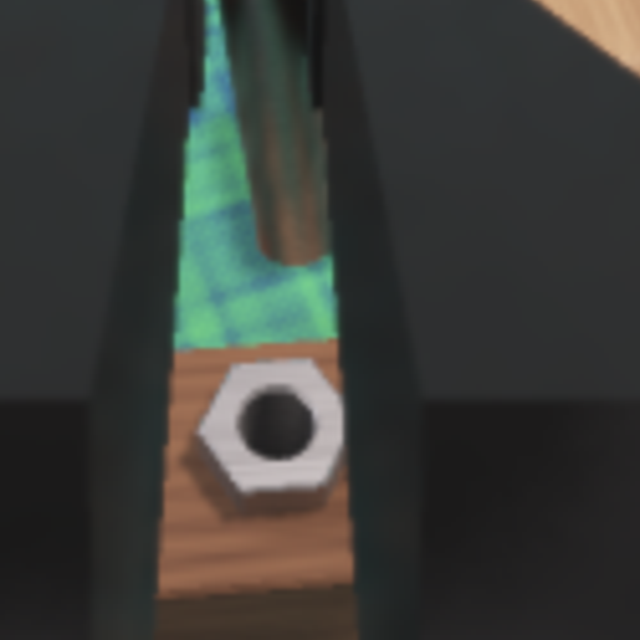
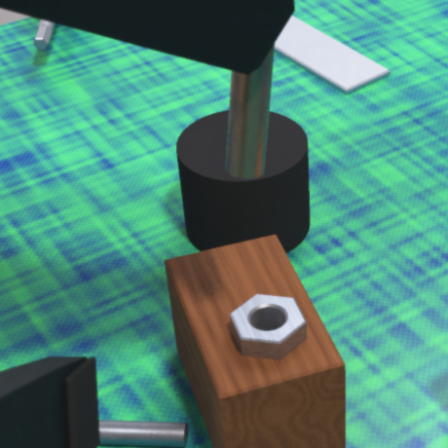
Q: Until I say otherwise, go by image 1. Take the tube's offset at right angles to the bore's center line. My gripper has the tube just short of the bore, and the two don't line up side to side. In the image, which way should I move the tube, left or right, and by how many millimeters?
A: Left, 2 mm
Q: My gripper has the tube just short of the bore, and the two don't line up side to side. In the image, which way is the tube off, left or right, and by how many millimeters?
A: Right, 2 mm
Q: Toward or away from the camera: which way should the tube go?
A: Away from the camera
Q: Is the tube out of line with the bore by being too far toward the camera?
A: Yes
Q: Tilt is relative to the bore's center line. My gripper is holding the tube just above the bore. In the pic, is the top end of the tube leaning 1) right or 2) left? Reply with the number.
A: 2
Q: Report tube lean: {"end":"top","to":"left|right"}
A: {"end":"top","to":"left"}
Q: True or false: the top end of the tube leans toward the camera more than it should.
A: False
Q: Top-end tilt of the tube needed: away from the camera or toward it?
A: The top end needs tilting 8.6° toward the camera.
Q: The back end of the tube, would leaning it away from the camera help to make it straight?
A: No
